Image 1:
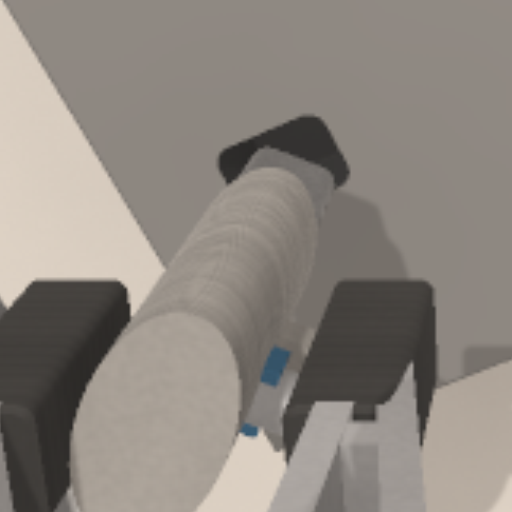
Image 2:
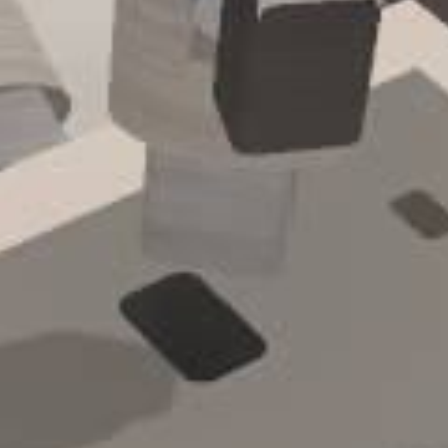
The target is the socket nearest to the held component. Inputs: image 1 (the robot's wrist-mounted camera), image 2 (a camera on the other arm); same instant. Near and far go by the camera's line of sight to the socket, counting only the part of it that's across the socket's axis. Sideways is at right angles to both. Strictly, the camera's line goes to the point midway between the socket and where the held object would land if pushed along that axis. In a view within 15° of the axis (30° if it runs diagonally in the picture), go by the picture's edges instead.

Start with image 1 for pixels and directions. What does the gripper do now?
Turn the held component 43° clockwise, as seen from its rear end. Shift the held component 2 mm left and 2 mm away from the camera. Then push it straight in.

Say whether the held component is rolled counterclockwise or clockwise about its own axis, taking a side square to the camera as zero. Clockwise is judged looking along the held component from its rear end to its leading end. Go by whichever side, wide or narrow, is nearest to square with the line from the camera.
counterclockwise

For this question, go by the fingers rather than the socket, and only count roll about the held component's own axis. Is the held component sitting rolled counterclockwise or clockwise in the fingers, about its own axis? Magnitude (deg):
clockwise, 23°
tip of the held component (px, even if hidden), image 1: (279, 209)
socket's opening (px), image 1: (283, 167)
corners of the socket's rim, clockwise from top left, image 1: (210, 155), (317, 108), (356, 180), (250, 224)
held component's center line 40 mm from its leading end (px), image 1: (169, 404)
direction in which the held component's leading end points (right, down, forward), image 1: [0.00, -0.33, 0.94]
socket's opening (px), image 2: (192, 326)
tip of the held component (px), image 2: (215, 238)
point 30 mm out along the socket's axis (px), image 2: (217, 86)
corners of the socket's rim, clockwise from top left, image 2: (109, 302), (188, 266), (275, 350), (196, 390)
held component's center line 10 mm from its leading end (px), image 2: (224, 156)
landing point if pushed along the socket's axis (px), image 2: (203, 344)
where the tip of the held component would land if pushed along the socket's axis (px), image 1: (305, 163)
